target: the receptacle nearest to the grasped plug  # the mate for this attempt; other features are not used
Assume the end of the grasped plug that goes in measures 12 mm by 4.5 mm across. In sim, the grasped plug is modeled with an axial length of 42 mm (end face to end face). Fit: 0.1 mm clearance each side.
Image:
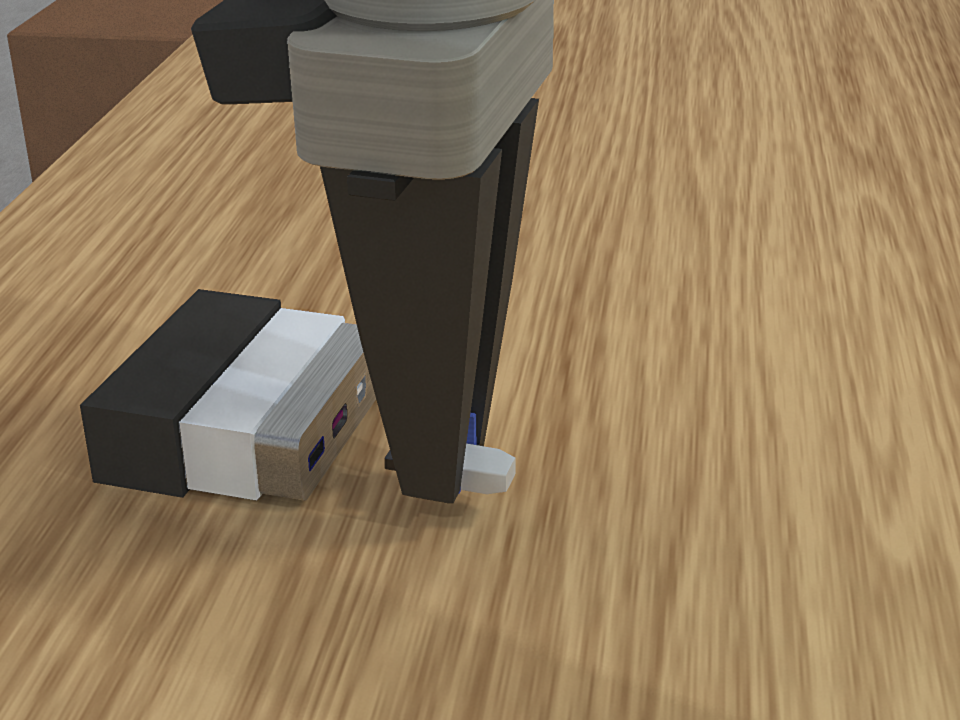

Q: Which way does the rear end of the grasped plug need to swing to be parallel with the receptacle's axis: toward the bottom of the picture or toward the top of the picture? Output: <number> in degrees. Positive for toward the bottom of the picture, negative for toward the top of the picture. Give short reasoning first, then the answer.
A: Tip at (390, 454)
30 mm back along its center line: (476, 468)
If it were straight, that would be at (476, 467)
The difference has a component of 1.2 px toward the bottom of the picture
At about 3.06 px/mm, that's 1.2 / 3.06 = 0.4 mm
Its rear end leans asin(0.4 / 30) = 1° that way, so its tip points toward the top of the picture
So: -1
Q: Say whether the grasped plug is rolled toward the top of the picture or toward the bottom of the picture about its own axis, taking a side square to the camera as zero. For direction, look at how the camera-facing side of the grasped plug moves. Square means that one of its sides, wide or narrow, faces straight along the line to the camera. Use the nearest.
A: Down
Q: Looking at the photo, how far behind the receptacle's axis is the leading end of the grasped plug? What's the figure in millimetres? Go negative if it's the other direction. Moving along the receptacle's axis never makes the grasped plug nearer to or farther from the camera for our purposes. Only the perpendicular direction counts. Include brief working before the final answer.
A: Tip at (390, 454), receptacle at (316, 453)
Gap along the axis ≈ 26.5 mm
Pushed straight in, it lands at (316, 442)
Its miss has a component of 2.1 px toward the viewer
Scale that way ≈ 1.03 px/mm
Offset = 2.1 / 1.03 = 2.0 mm
So: -2.0
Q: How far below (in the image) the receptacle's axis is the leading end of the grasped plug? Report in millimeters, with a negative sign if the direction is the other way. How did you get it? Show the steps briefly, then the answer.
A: Tip at (390, 454), receptacle at (316, 453)
Gap along the axis ≈ 26.5 mm
Pushed straight in, it lands at (316, 442)
Its miss has a component of 10.7 px toward the top of the picture
Scale that way ≈ 2.97 px/mm
Offset = 10.7 / 2.97 = 3.6 mm
So: -3.6
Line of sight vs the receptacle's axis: 70°
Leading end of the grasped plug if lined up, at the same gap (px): (390, 465)
